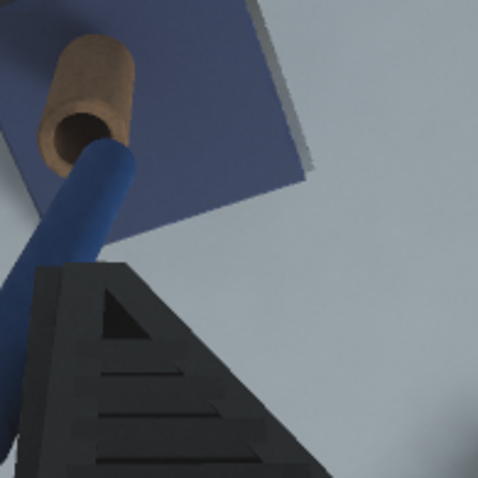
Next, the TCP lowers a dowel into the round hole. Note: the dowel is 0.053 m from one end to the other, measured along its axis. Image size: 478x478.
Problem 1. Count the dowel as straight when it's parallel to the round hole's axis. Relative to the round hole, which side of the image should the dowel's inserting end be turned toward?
Left

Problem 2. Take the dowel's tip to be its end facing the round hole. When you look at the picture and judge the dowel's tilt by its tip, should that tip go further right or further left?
The tip should go further left.

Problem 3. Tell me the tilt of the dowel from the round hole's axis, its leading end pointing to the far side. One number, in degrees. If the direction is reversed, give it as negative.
0

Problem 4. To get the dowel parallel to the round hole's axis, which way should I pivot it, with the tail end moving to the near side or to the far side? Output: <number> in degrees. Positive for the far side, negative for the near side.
0

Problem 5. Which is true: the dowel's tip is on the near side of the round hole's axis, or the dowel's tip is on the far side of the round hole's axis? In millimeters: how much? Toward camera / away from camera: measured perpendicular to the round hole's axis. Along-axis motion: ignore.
0.1 mm to the far side

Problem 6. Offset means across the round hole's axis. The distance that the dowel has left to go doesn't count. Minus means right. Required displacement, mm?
3.2 mm

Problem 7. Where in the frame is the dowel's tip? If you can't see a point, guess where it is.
(109, 163)

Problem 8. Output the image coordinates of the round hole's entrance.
(82, 141)

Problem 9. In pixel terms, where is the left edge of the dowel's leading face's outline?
(89, 159)

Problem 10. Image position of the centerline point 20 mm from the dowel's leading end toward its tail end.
(68, 239)

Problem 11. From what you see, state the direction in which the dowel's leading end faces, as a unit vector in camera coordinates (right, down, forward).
[0.13, -0.51, 0.85]

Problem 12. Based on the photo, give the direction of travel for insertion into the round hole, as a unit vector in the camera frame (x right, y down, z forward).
[0.00, -0.55, 0.84]

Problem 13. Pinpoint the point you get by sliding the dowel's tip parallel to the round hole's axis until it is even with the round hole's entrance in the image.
(111, 146)

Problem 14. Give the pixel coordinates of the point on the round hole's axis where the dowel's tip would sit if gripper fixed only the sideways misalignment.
(79, 157)
